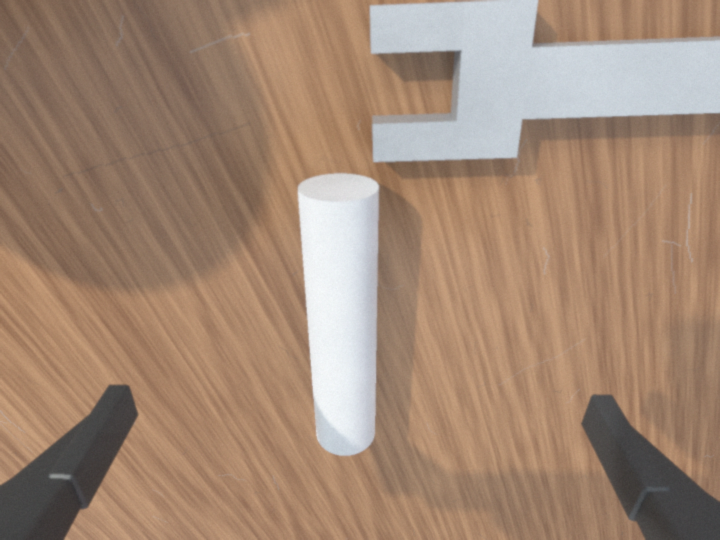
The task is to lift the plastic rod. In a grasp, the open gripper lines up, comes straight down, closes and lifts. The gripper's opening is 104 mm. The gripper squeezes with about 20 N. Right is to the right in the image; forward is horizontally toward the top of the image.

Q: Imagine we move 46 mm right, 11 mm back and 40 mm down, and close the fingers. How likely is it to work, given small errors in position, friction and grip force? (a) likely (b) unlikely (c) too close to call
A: b

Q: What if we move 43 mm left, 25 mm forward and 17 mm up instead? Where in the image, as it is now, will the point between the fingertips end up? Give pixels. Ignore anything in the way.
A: (108, 374)

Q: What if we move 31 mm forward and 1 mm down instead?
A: (359, 290)

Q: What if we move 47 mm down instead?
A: (361, 292)

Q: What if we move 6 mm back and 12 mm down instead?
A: (360, 386)

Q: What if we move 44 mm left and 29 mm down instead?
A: (205, 326)
